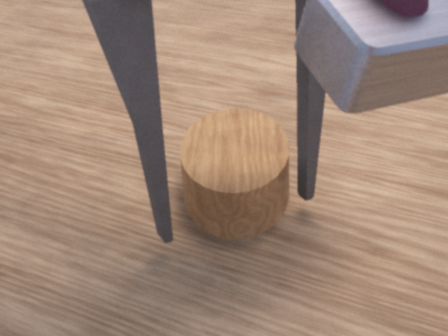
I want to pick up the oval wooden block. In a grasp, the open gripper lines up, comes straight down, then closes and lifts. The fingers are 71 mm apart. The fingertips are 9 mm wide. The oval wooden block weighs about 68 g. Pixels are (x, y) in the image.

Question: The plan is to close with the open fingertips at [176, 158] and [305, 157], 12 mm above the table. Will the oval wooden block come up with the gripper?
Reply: Yes
